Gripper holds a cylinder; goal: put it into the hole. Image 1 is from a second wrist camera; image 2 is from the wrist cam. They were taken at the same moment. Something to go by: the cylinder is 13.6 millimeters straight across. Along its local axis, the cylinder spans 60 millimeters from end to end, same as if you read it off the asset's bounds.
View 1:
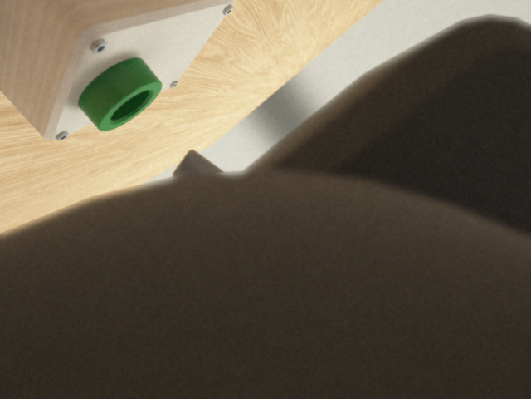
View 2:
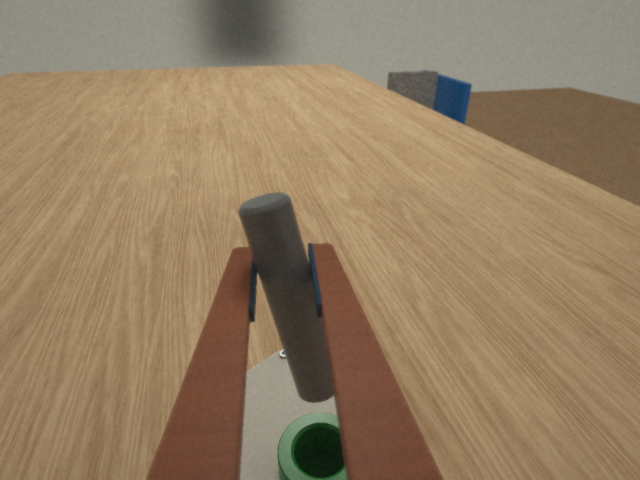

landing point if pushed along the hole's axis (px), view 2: [319, 441]
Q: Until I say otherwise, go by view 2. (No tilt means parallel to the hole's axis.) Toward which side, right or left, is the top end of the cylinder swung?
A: left
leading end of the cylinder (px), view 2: [320, 388]
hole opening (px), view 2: [320, 449]
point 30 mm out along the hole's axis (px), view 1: [186, 171]
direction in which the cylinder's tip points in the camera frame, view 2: [0.24, 0.90, 0.36]
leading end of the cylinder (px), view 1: [180, 161]
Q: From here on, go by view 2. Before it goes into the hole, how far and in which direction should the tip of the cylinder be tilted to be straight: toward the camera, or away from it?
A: 8° away from the camera
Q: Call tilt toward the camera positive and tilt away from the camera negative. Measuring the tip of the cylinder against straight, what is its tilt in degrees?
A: +8°
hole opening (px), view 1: [132, 107]
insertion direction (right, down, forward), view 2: [-0.01, 0.86, 0.50]
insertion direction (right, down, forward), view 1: [-0.62, -0.76, -0.16]
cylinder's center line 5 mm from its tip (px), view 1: [191, 169]
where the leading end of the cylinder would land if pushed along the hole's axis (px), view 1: [134, 107]
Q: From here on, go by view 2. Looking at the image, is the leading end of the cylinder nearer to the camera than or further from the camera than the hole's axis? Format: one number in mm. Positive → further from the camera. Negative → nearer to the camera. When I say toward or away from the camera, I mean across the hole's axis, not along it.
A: 2.7
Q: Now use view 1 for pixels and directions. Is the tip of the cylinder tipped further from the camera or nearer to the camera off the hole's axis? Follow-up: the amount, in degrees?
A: nearer, 6°
